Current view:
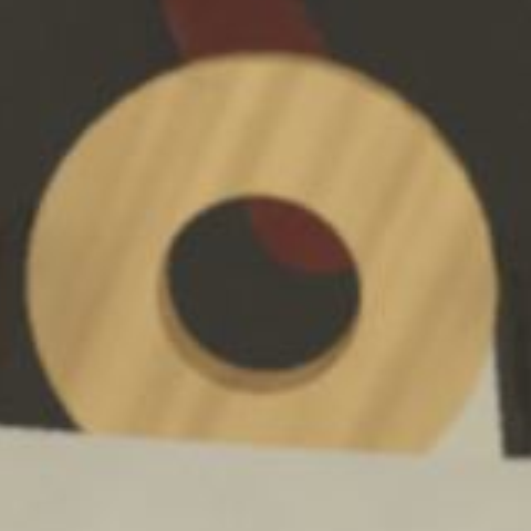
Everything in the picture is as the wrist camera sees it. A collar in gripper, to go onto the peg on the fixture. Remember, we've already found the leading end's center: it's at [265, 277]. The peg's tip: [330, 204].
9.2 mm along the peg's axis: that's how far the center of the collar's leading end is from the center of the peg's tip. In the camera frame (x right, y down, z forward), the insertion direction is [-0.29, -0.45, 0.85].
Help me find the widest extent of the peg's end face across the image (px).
157 px

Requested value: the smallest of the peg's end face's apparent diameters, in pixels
132 px

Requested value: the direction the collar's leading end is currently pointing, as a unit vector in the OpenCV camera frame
[0.00, -0.18, 0.98]

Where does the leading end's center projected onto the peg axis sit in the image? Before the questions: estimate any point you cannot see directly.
[357, 256]

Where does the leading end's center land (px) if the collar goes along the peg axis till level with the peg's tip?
[242, 224]

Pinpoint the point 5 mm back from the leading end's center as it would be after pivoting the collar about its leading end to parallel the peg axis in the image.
[278, 309]

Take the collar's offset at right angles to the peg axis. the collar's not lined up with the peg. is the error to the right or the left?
to the left

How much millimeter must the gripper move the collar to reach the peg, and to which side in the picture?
7.7 mm to the right

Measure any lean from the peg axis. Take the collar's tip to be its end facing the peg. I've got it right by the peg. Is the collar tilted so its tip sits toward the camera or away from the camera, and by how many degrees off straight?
Tip away from the camera, 22.4°

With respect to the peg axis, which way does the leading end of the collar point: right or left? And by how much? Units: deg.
Right, 9.2°
